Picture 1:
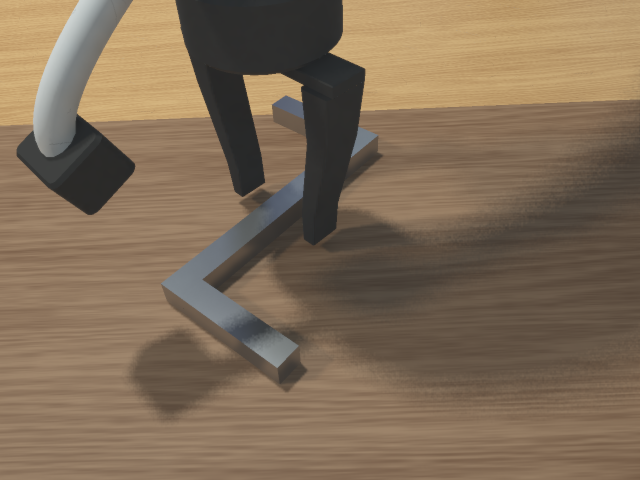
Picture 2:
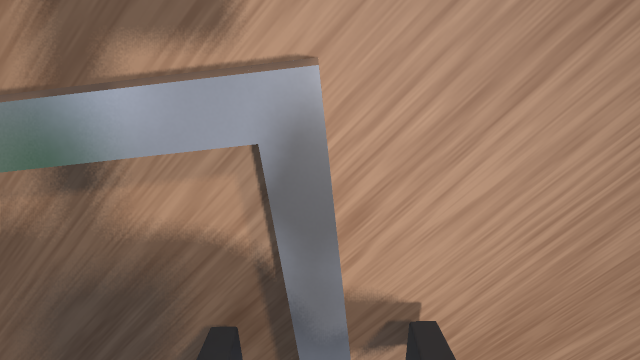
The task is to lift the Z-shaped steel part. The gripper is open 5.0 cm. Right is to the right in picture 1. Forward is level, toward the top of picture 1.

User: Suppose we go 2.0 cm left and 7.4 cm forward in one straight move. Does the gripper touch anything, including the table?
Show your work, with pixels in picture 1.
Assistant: Path of the gripper's tip: (283, 209) to (257, 133)
Height above the table: 0.8 cm to 0.8 cm
After 2.2 cm, a finger hits the Z-shaped steel part at (294, 203).
Answer: Yes.
